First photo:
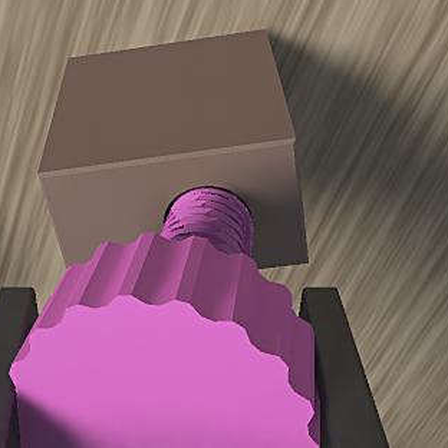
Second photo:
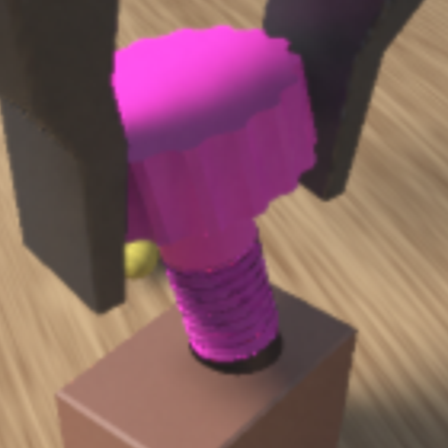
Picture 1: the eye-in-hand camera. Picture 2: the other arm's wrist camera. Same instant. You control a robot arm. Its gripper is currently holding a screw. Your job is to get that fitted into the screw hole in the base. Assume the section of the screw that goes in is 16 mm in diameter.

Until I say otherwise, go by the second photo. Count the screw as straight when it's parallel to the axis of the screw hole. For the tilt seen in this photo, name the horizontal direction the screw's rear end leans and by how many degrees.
Left, 13.7°
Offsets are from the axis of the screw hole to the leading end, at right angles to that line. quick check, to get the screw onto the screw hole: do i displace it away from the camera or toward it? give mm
toward the camera, 0.9 mm
